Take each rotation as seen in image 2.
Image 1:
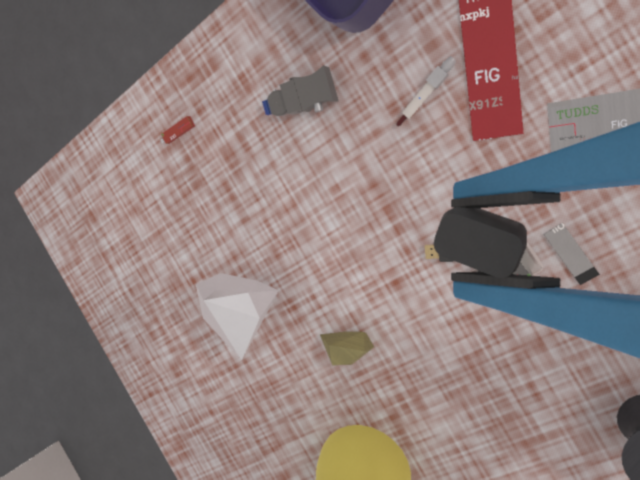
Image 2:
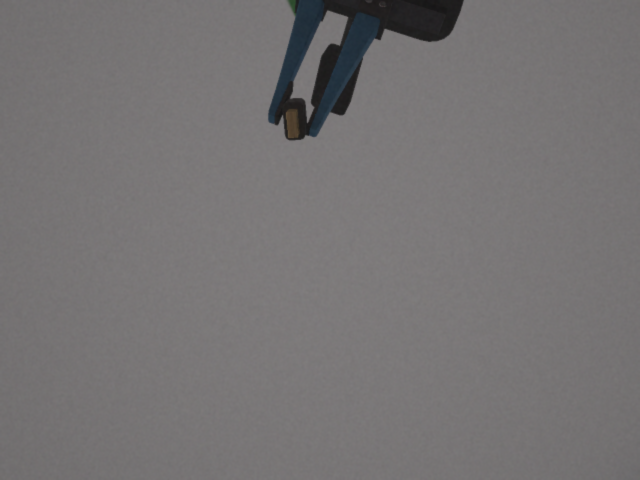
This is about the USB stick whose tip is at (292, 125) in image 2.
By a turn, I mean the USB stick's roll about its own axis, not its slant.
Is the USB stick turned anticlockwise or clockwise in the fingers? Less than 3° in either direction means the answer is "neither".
anticlockwise
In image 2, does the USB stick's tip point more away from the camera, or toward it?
toward
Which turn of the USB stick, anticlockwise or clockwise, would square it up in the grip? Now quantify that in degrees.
clockwise, 21°
